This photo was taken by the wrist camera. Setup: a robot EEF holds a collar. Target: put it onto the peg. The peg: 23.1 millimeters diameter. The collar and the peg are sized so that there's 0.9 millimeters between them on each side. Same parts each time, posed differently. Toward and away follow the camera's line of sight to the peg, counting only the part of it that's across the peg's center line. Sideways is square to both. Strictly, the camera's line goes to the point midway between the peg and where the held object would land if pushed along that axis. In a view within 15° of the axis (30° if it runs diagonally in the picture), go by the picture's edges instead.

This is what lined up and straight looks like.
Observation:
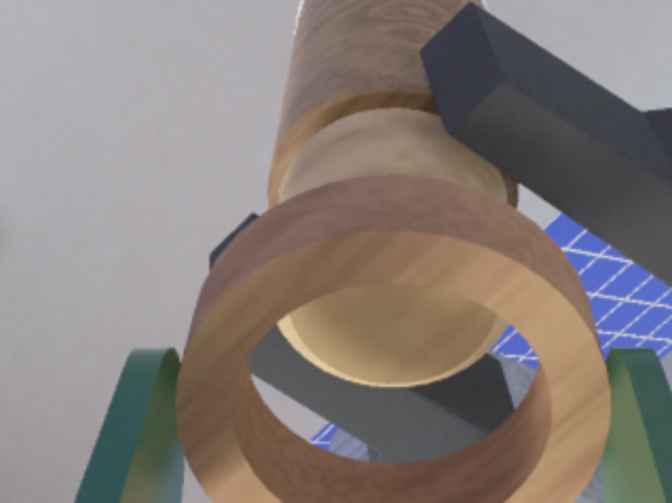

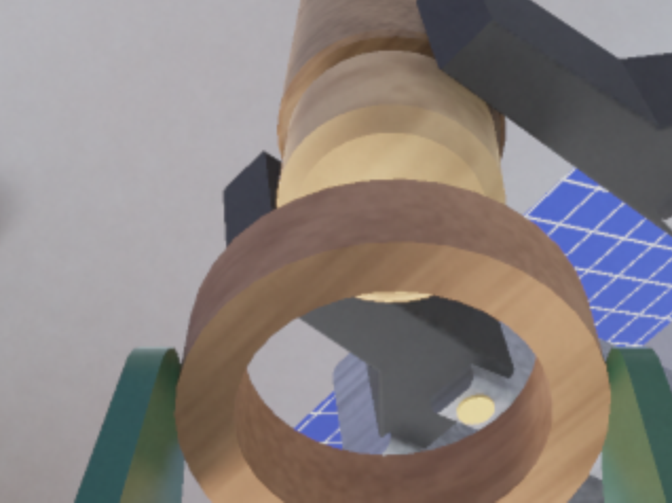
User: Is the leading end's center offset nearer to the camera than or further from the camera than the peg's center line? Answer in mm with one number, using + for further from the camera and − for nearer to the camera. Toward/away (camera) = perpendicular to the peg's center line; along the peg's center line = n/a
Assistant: 0
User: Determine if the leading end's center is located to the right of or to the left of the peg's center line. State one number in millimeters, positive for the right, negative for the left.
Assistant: 0
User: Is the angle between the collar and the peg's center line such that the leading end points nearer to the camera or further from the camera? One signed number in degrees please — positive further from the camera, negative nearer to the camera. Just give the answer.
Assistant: -3
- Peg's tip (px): [391, 217]
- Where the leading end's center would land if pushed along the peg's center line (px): [391, 217]

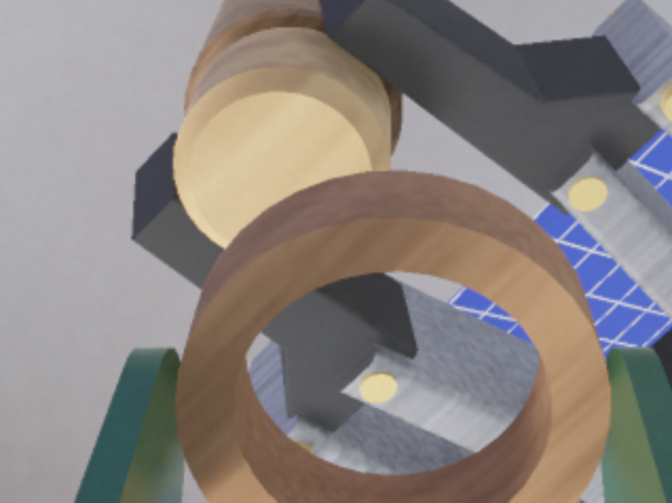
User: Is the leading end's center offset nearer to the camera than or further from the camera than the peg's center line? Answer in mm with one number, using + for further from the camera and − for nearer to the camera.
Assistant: 2
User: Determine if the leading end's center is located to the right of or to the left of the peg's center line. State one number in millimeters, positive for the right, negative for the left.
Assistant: 12
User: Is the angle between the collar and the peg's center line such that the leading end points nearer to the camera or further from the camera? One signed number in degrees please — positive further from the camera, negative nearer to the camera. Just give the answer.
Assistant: 0
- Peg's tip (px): [280, 176]
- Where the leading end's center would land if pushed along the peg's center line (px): [393, 206]

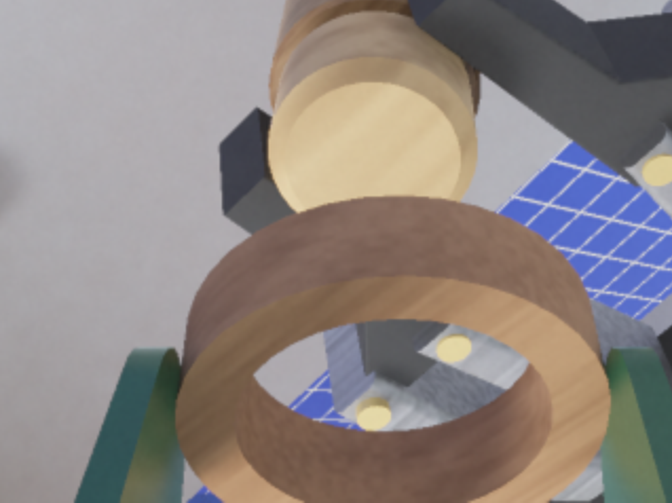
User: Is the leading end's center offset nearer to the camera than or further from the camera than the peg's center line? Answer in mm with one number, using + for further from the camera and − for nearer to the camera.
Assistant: -1
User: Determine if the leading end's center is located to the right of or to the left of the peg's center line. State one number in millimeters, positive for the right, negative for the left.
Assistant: 2
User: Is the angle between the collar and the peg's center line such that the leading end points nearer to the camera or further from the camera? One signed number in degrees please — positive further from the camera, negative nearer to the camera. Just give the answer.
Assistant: -13
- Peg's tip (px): [372, 161]
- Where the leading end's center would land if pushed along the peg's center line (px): [391, 152]

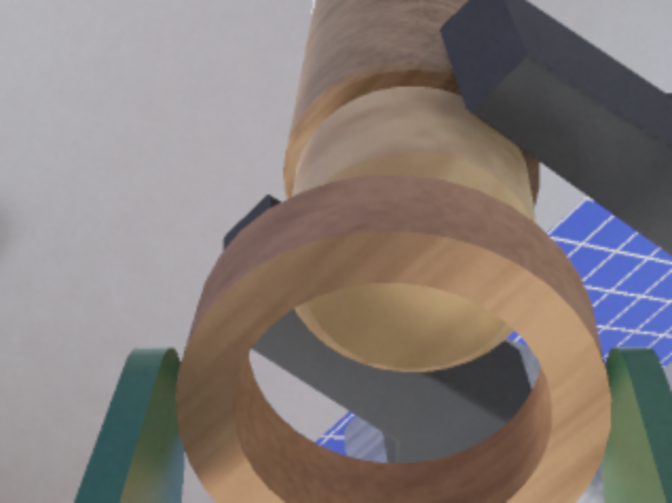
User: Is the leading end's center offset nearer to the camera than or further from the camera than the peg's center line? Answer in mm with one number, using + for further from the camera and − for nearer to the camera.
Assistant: 3
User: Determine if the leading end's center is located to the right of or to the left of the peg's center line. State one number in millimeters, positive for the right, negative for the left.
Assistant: -1
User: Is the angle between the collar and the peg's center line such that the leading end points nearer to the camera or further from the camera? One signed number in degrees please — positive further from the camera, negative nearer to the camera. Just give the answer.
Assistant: 0
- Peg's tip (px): [412, 280]
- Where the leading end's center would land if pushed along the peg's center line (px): [395, 310]

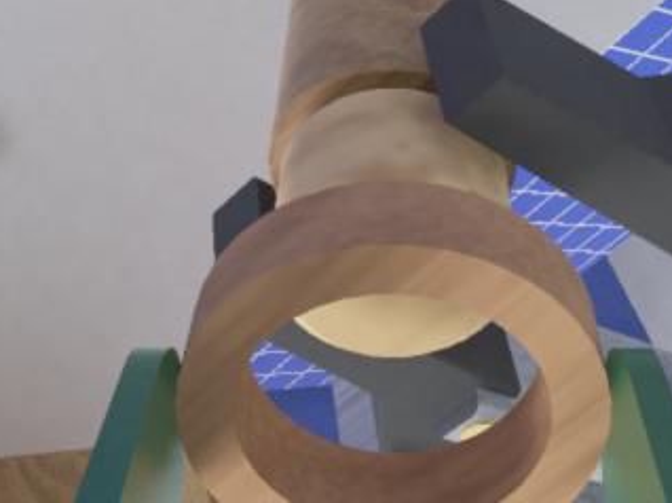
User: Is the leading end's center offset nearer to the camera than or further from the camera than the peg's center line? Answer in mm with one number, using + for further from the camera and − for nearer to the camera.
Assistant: -2
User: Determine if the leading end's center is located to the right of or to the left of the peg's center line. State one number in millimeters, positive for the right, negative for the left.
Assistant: 0
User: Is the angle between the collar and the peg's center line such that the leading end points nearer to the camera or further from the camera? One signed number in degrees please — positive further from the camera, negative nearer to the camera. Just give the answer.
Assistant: 4
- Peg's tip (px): [392, 282]
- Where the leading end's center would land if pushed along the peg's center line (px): [394, 267]

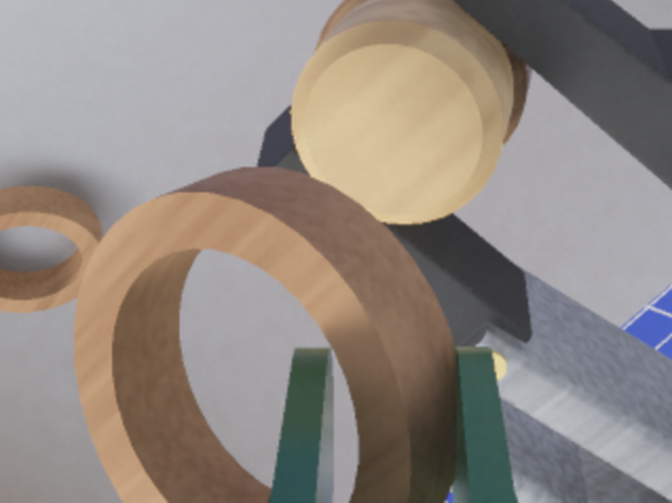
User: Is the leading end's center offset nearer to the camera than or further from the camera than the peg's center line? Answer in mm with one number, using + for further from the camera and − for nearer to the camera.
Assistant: 10
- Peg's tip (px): [392, 131]
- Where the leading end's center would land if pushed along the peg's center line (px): [363, 211]

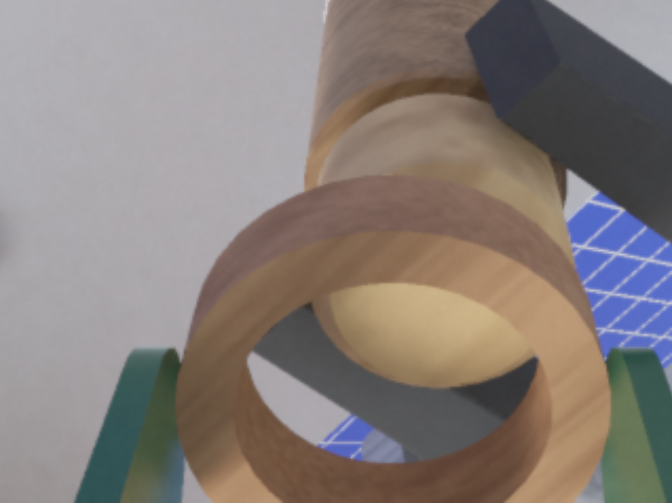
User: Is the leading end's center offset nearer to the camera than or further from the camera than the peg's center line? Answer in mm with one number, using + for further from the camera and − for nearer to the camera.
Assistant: 4
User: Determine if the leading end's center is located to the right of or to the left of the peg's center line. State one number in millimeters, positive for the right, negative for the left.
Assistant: -4
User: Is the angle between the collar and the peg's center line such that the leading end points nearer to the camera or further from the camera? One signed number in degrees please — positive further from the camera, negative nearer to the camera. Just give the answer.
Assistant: 0
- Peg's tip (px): [442, 293]
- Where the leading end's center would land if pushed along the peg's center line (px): [393, 332]
